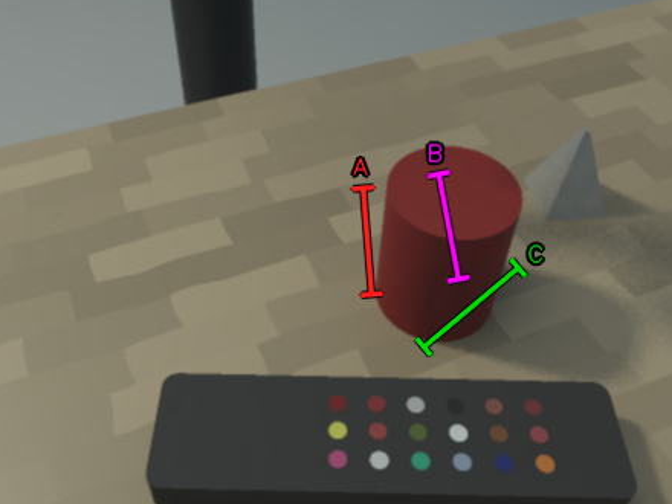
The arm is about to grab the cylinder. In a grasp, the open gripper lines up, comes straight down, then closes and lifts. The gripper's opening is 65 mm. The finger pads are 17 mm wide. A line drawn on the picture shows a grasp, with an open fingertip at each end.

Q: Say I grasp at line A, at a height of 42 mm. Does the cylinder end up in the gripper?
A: No
